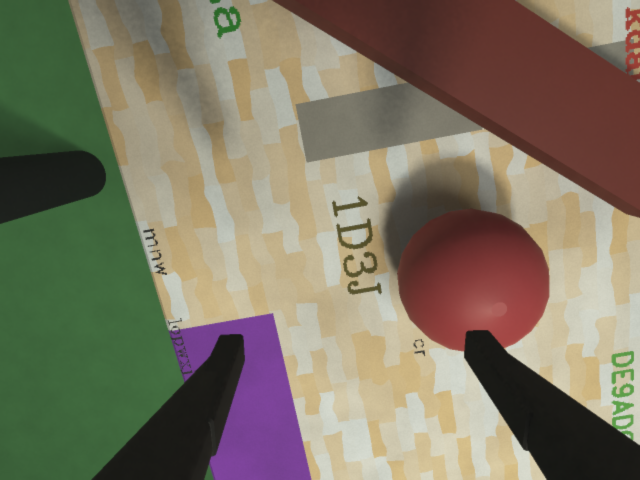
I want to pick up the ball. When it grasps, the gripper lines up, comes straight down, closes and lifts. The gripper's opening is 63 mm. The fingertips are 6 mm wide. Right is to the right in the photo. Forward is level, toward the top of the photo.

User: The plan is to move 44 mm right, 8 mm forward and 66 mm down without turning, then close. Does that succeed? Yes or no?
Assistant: No
